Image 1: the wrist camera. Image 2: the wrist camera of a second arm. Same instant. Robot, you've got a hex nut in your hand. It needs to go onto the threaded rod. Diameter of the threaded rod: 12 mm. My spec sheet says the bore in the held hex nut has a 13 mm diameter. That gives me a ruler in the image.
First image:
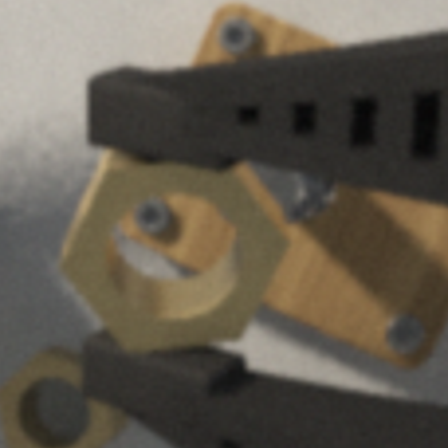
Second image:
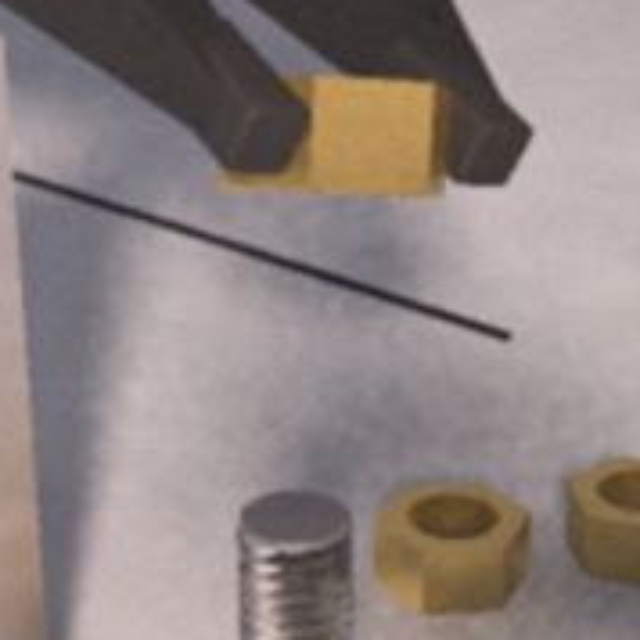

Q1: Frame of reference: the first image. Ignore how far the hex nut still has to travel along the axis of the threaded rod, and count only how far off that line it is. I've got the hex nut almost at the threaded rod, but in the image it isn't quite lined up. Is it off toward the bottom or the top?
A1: bottom
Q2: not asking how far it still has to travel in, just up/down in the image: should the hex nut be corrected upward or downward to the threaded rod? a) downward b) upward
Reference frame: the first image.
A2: b
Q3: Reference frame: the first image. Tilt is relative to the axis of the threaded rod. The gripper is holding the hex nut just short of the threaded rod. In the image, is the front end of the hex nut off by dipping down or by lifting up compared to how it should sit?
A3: up
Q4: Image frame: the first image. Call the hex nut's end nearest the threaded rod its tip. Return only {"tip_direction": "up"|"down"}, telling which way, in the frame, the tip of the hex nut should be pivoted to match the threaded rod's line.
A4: {"tip_direction": "down"}
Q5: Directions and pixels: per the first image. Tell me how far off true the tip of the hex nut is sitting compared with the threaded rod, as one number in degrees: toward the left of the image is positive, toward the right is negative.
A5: 12°
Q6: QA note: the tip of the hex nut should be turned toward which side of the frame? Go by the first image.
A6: Right
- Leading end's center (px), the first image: [174, 222]
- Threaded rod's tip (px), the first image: [256, 187]
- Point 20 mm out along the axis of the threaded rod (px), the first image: [227, 191]
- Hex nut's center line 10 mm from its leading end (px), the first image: [174, 257]
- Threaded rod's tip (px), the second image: [294, 516]
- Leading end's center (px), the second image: [333, 193]
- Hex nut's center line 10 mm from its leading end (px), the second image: [339, 85]
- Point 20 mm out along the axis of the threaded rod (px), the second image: [292, 335]
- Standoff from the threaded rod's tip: 34 mm
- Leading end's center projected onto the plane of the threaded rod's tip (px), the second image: [334, 516]
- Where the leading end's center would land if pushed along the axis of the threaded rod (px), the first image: [235, 210]
